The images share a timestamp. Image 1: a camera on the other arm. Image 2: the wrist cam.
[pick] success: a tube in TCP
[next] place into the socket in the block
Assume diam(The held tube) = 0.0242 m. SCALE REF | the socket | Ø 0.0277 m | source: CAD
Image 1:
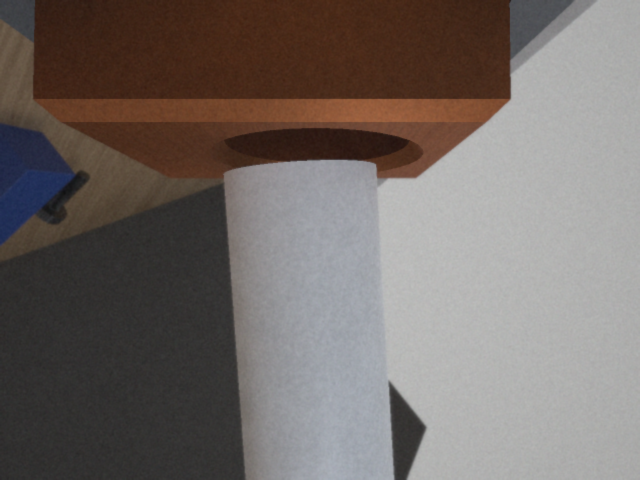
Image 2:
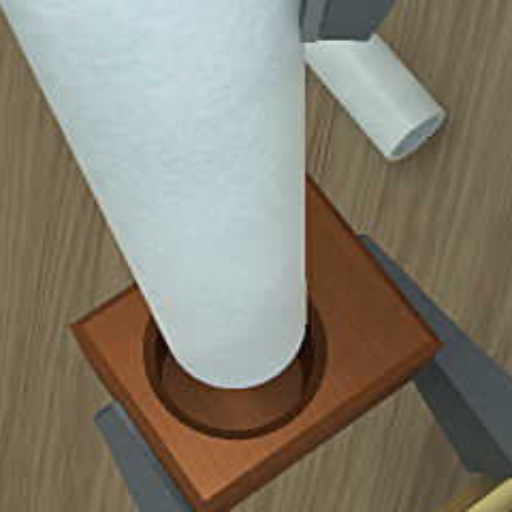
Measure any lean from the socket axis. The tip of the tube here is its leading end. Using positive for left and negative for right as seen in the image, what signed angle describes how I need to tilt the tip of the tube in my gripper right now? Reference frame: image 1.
-4°
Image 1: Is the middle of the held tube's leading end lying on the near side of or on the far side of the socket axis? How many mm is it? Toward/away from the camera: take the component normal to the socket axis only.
3.9 mm to the far side
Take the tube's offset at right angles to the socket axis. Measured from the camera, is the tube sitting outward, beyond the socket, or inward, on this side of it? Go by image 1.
Outward
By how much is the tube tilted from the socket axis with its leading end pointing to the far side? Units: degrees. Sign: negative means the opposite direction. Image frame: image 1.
-4
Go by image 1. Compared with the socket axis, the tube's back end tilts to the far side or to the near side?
far side
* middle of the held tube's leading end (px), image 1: (300, 171)
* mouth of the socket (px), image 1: (316, 157)
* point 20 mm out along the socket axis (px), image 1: (316, 289)
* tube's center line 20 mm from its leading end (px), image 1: (308, 294)
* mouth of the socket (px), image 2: (235, 348)
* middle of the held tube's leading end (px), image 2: (234, 319)
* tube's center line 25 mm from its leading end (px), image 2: (222, 267)
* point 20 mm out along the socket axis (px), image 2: (238, 314)
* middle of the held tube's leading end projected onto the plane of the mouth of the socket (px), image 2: (234, 322)
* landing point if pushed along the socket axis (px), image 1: (300, 162)
